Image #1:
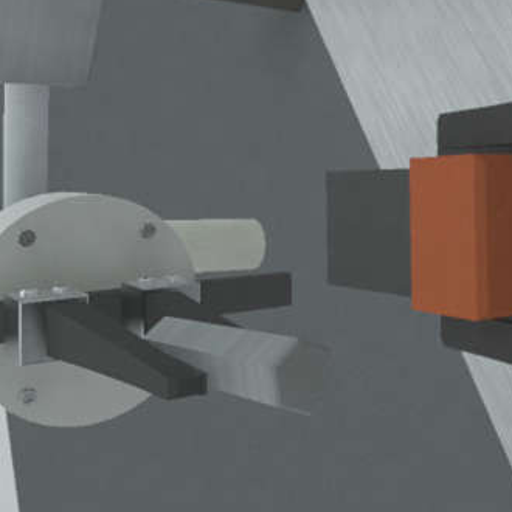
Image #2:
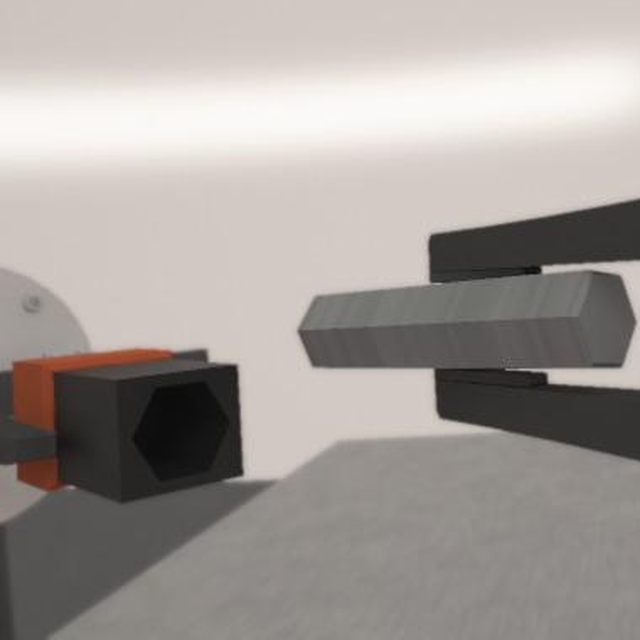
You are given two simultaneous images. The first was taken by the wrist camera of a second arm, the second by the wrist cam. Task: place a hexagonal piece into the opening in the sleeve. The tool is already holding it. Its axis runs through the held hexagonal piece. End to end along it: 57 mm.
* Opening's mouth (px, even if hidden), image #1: (367, 225)
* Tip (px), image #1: (305, 377)
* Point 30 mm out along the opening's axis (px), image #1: (286, 221)
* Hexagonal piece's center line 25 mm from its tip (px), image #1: (236, 361)
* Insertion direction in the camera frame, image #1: [0.61, -0.04, -0.79]
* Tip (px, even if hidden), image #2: (328, 332)
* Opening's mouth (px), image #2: (182, 430)
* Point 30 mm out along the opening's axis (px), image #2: (292, 451)
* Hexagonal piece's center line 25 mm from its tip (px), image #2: (430, 327)
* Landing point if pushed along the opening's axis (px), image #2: (320, 332)
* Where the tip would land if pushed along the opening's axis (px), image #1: (311, 379)

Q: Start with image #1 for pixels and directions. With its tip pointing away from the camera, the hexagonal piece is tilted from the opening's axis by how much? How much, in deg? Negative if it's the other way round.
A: 1

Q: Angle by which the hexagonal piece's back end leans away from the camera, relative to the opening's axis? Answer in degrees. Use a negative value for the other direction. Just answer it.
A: -1

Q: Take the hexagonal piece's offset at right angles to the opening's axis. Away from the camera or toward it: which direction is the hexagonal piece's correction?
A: Away from the camera.

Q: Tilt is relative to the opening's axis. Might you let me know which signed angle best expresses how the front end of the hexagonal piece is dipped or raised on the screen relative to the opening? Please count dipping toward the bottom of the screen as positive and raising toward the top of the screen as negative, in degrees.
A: -3°

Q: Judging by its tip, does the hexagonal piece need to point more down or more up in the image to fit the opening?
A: down

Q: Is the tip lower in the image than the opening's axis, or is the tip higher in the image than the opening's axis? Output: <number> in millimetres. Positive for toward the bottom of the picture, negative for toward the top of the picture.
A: 28.4

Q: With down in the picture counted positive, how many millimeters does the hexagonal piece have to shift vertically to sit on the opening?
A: -28.4 mm

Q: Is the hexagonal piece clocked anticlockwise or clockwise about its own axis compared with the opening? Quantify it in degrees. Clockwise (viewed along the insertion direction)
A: 8 deg clockwise

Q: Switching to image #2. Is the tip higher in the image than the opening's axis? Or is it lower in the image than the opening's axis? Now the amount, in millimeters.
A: 17.3 mm higher

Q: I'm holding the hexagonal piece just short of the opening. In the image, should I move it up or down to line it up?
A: down
